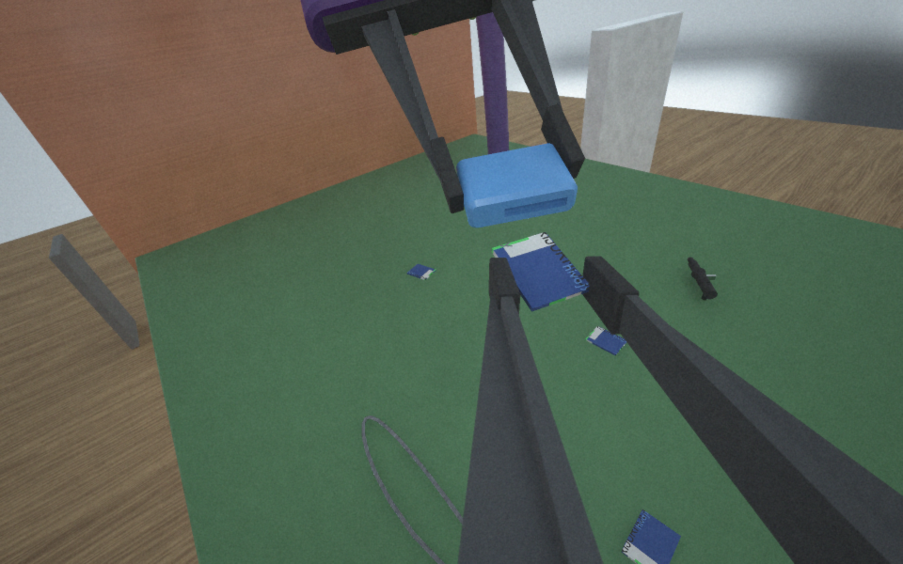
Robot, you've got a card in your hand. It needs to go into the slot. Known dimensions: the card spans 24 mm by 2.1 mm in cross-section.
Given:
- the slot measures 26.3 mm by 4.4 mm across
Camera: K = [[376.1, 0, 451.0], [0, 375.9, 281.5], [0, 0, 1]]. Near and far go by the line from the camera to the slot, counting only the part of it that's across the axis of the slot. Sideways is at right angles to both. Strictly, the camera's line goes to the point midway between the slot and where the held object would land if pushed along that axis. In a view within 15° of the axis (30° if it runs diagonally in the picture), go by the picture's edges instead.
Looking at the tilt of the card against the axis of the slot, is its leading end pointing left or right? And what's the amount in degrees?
Left, 13°
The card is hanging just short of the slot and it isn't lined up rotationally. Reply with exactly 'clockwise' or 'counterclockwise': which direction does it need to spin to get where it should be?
counterclockwise
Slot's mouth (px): (535, 207)
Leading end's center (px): (518, 241)
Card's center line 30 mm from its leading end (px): (559, 295)
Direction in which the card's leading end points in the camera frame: [-0.37, -0.70, 0.61]
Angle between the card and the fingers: 33°
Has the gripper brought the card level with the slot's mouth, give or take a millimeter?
No
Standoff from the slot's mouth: 13.4 mm
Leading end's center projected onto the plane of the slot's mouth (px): (510, 219)
